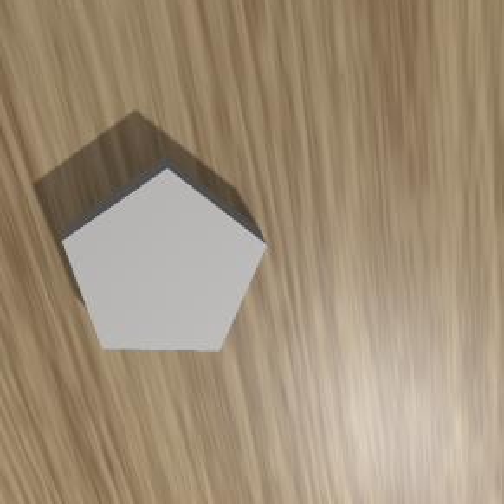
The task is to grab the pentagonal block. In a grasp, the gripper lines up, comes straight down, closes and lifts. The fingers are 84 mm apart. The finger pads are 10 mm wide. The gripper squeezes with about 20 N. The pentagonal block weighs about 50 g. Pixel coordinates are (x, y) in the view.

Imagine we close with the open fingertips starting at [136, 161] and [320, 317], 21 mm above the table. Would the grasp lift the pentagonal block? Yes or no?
No
